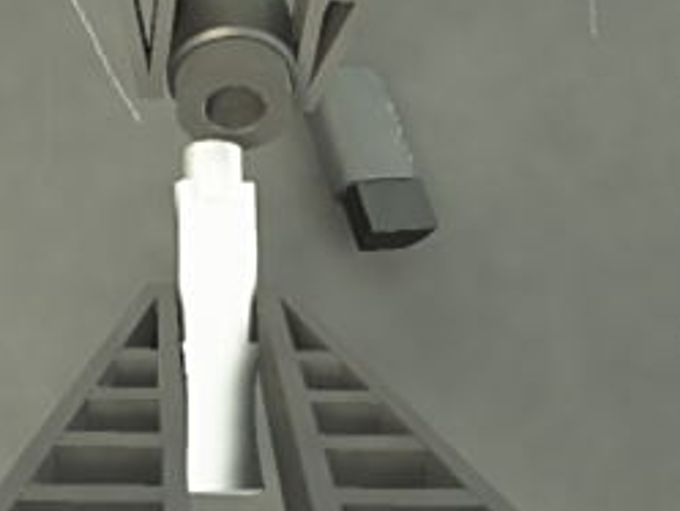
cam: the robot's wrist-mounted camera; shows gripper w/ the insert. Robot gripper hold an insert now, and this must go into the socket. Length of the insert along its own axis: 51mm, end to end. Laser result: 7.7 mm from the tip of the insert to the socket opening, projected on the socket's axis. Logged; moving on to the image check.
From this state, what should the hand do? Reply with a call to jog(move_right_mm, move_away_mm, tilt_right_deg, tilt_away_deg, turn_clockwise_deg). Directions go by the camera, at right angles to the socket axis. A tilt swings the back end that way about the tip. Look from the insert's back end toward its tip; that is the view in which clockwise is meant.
jog(3.8, -1.1, 2, -25, 0)
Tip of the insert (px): (212,150)
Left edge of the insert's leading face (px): (185,151)
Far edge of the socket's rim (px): (235,131)
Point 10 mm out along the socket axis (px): (237,154)
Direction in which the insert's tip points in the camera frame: [0.00, -0.93, 0.37]
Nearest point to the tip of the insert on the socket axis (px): (236,144)
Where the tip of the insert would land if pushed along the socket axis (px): (211,116)
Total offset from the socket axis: 0.4 cm
